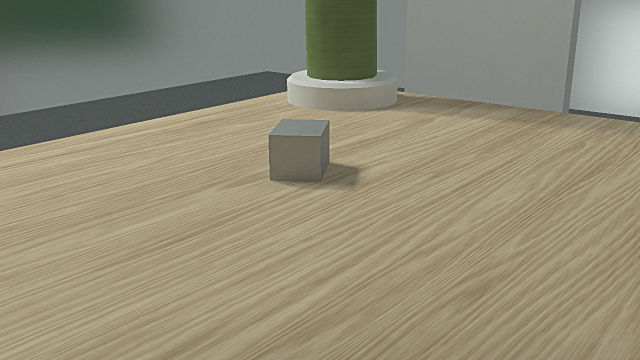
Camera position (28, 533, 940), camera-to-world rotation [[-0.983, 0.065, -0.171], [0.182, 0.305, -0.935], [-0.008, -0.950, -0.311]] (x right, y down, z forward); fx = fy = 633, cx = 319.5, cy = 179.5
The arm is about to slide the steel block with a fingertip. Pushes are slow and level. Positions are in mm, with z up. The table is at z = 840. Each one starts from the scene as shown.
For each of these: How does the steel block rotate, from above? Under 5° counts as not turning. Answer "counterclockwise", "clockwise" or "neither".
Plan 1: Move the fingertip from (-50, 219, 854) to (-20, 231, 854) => clockwise
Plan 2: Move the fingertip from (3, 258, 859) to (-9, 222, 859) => clockwise
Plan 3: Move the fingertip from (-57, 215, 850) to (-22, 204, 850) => counterclockwise
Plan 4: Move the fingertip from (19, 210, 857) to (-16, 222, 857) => counterclockwise
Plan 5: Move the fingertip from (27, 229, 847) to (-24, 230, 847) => counterclockwise
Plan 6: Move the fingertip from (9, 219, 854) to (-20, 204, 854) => clockwise
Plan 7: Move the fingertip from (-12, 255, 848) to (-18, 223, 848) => neither
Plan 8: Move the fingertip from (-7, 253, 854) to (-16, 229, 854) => neither
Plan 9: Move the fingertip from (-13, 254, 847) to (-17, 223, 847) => neither
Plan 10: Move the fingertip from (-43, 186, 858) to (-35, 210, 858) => clockwise
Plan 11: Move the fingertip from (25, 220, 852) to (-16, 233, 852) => counterclockwise
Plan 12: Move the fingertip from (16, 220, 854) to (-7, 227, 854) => counterclockwise
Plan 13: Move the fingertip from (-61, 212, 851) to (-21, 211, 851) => counterclockwise
